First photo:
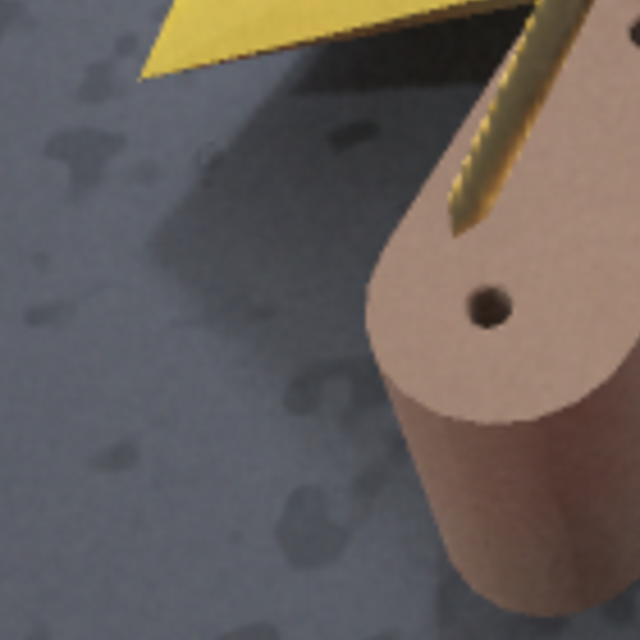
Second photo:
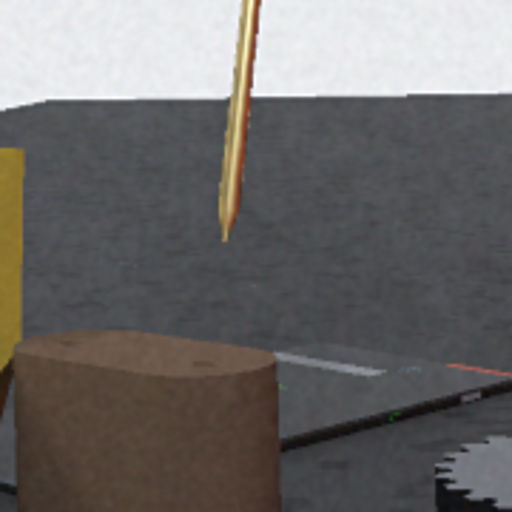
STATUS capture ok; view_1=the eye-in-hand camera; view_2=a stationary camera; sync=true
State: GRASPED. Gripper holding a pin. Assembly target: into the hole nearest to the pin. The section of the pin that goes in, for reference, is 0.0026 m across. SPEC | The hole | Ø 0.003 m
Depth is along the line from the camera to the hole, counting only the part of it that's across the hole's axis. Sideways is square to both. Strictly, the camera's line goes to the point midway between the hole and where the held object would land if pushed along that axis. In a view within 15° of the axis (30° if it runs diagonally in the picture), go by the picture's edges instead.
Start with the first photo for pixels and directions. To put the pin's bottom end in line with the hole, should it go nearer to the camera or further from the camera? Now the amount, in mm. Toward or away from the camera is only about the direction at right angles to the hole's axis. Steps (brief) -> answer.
The first photo: tip at (455, 234), hole at (490, 306)
The second photo: tip at (225, 241), hole at (205, 363)
Let g be the gap along the axis, d the offset away from the first photo's camera, and s the offset to the right in the first photo
s ≈ -0.9 mm
In the first photo it looks 4.7 mm out along the axis: 0.48 g + 0.88 d + 0.01 s = 4.7
In the second photo it looks 14.4 mm out along the axis: 0.98 g + 0.01 d + 0.19 s = 14.4
Solving: g = 14.9 mm, d = -2.8 mm
=> Further, 2.8 mm

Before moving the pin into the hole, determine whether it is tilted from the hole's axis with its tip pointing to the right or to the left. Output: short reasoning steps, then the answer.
Tip at (455, 234)
20 mm back along its center line: (539, 57)
If it were straight, that would be at (403, 43)
The difference has a component of 128.3 px to the right
At about 19.88 px/mm, that's 128.3 / 19.88 = 6.5 mm
Its tail end leans asin(6.5 / 20) = 19° that way, so its tip points to the left
=> Left
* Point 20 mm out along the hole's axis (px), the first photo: (448, 147)
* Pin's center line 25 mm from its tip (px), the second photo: (246, 46)
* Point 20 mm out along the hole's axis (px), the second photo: (201, 200)
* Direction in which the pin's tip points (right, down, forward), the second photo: [-0.09, 0.94, -0.33]
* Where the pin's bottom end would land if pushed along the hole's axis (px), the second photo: (228, 363)
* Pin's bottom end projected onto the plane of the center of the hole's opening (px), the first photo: (485, 347)

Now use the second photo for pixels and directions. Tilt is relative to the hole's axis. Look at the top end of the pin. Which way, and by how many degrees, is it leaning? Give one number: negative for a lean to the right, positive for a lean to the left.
-8°

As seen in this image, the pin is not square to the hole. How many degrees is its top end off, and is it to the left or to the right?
8 degrees, to the right
